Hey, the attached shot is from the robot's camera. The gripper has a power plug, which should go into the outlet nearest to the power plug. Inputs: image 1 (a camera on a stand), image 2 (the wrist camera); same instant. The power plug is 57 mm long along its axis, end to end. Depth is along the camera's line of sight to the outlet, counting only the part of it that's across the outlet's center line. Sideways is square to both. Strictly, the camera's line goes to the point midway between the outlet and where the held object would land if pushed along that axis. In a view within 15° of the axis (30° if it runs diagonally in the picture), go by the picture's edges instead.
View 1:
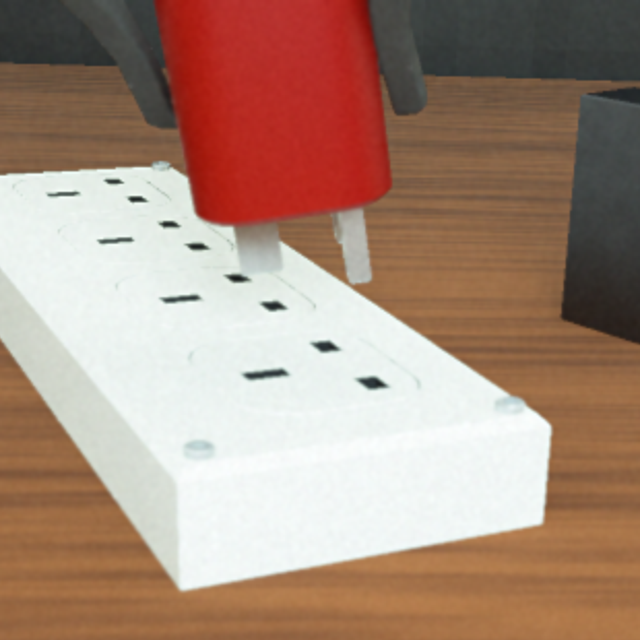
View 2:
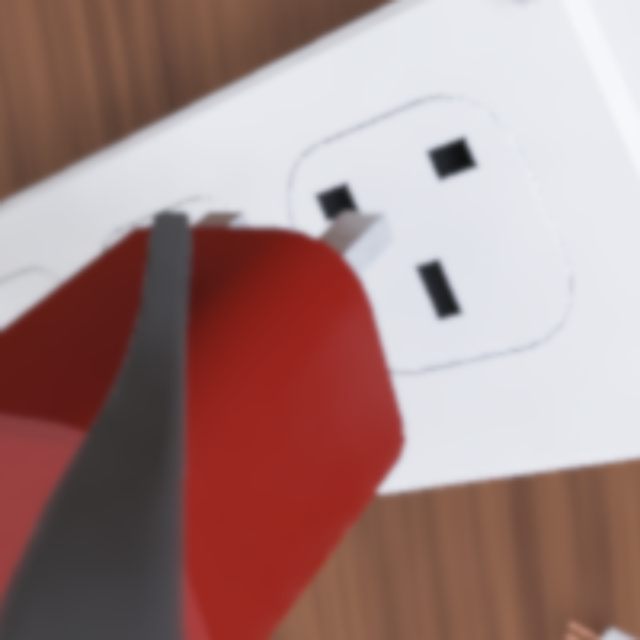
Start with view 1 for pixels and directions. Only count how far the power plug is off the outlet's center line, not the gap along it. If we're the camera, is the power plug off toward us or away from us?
away from us
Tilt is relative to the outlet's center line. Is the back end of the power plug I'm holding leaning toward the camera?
Yes.
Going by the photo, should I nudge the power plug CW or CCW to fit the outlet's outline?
Nudge it 18° CCW.
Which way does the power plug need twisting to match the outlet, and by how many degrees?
Counterclockwise, 18°
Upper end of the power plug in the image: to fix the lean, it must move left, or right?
right
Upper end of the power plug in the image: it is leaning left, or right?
left
